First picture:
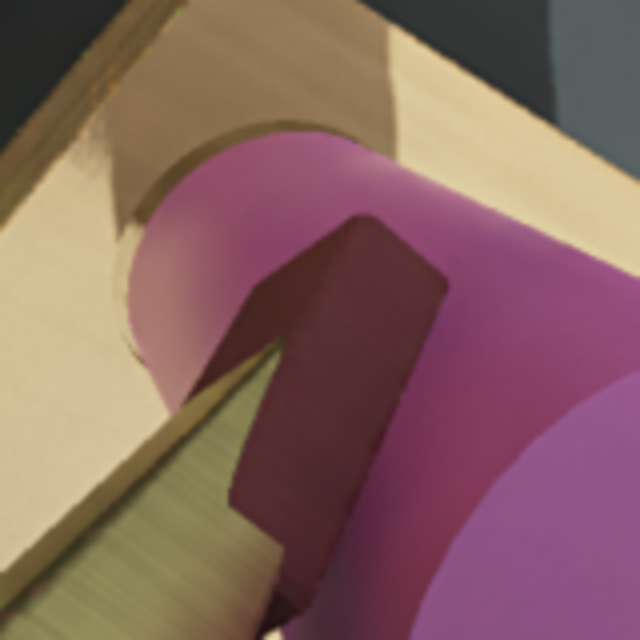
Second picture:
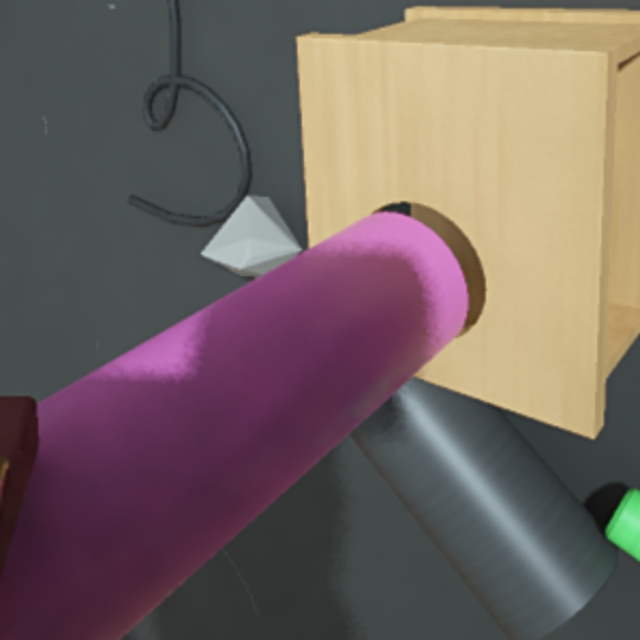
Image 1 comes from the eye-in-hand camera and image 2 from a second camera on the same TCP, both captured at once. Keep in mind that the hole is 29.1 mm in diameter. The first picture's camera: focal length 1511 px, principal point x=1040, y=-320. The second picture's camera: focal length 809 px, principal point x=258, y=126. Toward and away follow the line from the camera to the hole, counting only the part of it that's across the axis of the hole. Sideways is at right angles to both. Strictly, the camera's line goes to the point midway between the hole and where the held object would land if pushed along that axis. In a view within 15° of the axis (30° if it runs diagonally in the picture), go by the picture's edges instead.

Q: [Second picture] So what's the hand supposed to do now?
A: It's lined up and straight, so push it straight in.
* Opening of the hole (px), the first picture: x=266, y=257
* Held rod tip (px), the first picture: x=280, y=268
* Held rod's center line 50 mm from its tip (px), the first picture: x=393, y=375
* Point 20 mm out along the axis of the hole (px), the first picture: x=301, y=291
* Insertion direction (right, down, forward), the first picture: [-0.58, 0.14, 0.80]
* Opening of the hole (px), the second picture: x=417, y=272
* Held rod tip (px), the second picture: x=399, y=282
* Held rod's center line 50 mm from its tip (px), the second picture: x=220, y=411
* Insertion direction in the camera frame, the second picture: [0.65, -0.24, 0.73]
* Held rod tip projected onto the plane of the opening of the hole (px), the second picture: x=416, y=270
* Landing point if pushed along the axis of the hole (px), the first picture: x=269, y=258
